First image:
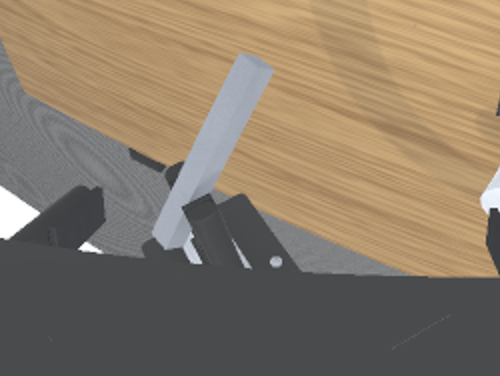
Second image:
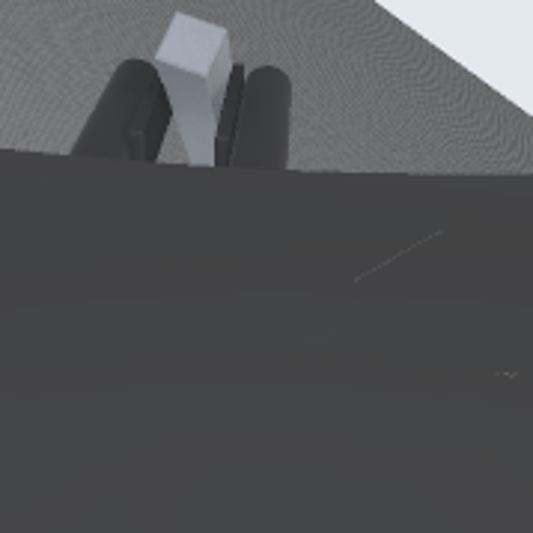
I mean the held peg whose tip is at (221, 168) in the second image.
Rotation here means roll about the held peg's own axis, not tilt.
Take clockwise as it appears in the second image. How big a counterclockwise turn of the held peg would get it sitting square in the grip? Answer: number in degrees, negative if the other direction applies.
18.0
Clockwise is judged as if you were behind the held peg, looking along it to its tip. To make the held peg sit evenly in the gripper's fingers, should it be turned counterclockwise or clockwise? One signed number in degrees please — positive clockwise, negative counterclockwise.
-18.0
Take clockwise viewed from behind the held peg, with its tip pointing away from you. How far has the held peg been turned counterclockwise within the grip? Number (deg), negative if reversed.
-18.0
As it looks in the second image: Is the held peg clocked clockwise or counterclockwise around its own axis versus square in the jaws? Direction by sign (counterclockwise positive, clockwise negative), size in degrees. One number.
-18.0
